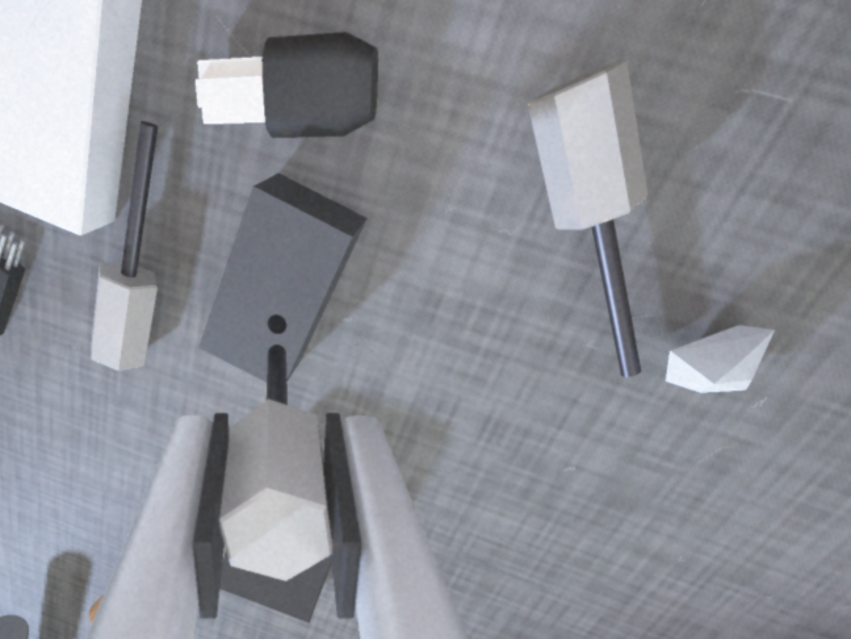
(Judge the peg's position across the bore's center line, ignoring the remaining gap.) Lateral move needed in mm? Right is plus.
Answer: -4.0 mm

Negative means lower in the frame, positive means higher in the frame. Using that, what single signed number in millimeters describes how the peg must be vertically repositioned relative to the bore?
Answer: +1.4 mm

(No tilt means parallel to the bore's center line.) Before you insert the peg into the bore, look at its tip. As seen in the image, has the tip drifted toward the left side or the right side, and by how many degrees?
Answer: The left side, 17 degrees

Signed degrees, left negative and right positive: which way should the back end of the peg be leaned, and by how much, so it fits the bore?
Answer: -17°

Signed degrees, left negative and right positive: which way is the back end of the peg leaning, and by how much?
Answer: +17°
